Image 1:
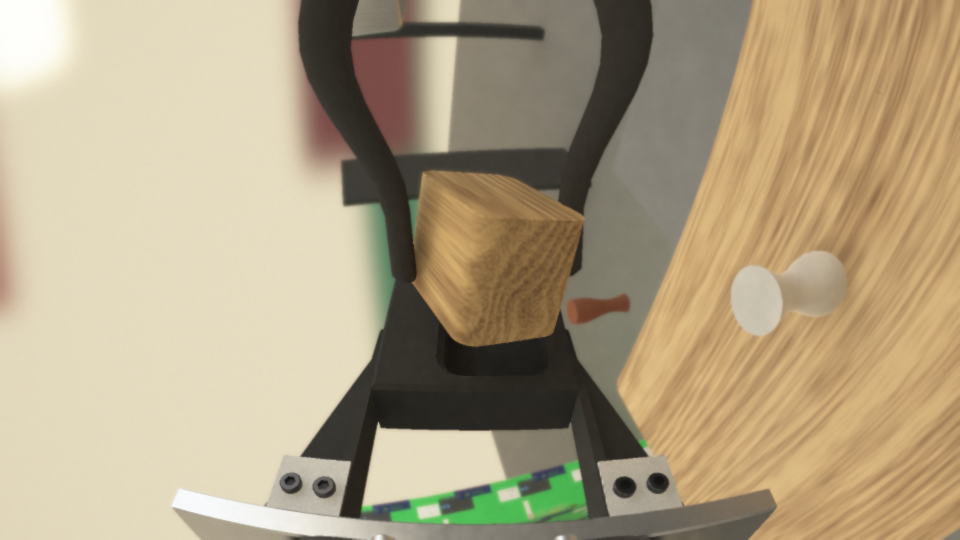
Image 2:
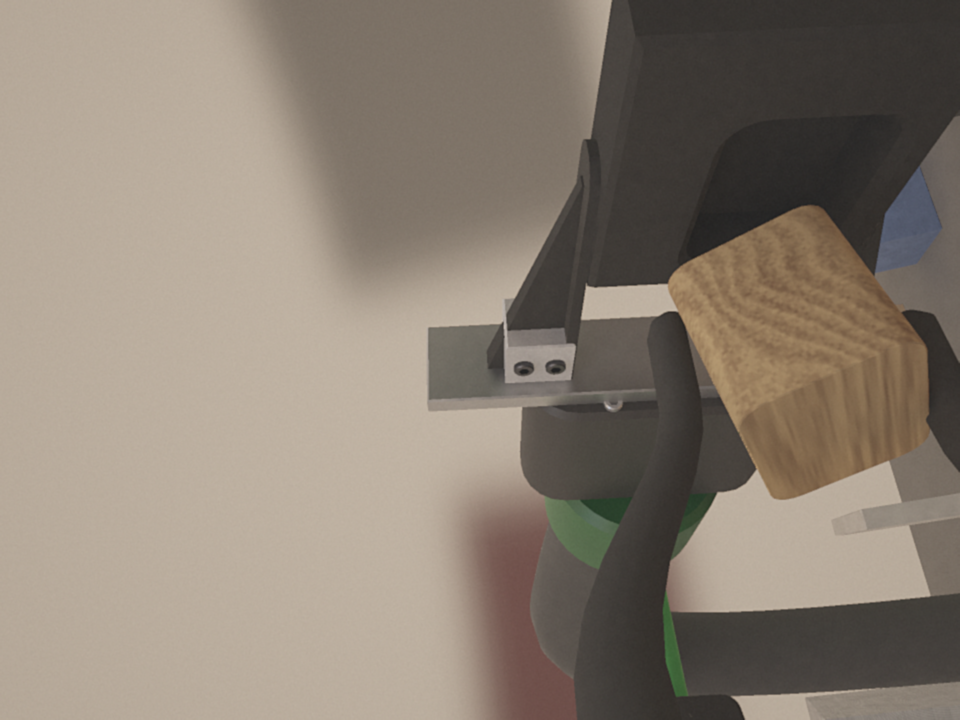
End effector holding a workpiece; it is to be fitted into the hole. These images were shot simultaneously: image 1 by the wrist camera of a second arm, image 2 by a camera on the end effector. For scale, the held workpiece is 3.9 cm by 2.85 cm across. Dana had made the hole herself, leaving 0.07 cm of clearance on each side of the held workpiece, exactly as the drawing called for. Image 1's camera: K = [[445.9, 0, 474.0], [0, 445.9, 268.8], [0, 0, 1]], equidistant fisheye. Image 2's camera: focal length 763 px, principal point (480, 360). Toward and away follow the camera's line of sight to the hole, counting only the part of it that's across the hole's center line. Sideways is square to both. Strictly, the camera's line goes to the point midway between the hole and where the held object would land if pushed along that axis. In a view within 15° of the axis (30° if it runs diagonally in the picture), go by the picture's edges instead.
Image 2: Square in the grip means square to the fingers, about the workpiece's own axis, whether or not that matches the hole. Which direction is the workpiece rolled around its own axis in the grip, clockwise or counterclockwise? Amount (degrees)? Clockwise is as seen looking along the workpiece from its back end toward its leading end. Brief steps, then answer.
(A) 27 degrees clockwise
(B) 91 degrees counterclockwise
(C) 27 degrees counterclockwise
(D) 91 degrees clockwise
Across its leading end, its midline runs from (688, 332) to (834, 263)
Square in the fingers, that would run from (687, 311) to (830, 286)
So it's rolled about 27° counterclockwise
So: C
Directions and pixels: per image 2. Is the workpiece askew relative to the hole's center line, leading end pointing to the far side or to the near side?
Far side
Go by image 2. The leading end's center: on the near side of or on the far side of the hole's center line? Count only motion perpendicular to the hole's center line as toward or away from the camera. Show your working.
Image 2: leading end at (759, 298), hole at (785, 205)
Image 1: leading end at (477, 301), hole at (494, 321)
Let g be the gap along the axis, d the offset away from image 2's camera, and s the offset to the right in image 2
s ≈ -8.5 mm
In image 2 it looks 15.0 mm out along the axis: 0.82 g + 0.57 d + 0.02 s = 15.0
In image 1 it looks 5.1 mm out along the axis: 0.75 g - 0.58 d + 0.32 s = 5.1
Solving: g = 14.7 mm, d = 5.5 mm
So: Far side
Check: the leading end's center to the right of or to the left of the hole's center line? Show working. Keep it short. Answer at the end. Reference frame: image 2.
Leading end at (759, 298), hole at (785, 205)
Gap along the axis ≈ 14.7 mm
Pushed straight in, it lands at (743, 235)
Its miss has a component of 48.2 px left
Scale that way ≈ 5.66 px/mm
Offset = 48.2 / 5.66 = 8.5 mm
So: Left
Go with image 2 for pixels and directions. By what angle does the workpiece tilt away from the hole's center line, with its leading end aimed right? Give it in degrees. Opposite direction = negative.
-13
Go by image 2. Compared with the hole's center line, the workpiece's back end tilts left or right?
Right
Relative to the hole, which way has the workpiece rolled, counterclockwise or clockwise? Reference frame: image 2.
Counterclockwise
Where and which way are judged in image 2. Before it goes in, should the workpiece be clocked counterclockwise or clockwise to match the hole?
clockwise
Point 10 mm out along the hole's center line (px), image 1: (495, 295)
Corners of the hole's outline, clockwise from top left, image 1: (448, 282), (536, 282), (552, 369), (442, 370)
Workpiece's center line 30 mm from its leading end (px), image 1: (498, 193)
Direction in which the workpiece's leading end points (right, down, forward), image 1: [-0.16, 0.90, 0.40]
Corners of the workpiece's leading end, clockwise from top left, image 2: (660, 274), (822, 194), (845, 319), (711, 379)
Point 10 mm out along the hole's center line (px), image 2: (798, 249)
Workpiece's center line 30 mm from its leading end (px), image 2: (839, 430)
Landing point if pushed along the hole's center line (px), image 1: (477, 341)
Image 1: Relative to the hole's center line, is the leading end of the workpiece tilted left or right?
Left
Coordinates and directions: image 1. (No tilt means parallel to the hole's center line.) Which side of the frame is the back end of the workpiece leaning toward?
Right
